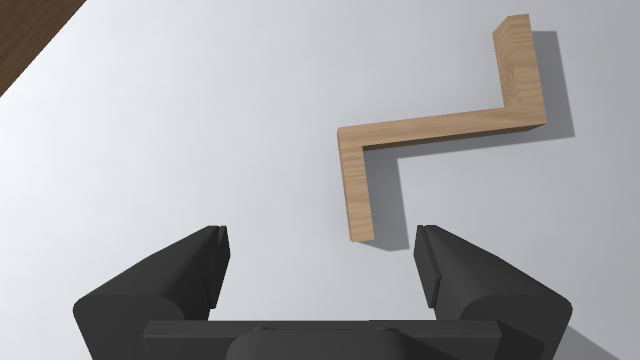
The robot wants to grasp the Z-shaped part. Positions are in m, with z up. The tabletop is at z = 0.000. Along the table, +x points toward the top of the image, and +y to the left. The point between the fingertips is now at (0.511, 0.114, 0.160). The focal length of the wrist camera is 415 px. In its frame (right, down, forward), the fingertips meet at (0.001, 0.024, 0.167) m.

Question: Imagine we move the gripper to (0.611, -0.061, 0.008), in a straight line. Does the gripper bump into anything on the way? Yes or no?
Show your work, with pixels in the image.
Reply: Path of the gripper's tip: (321, 240) to (543, 99)
Height above the table: 0.160 m to 0.008 m
After 0.211 m, a finger hits the Z-shaped part at (466, 121).
Answer: Yes
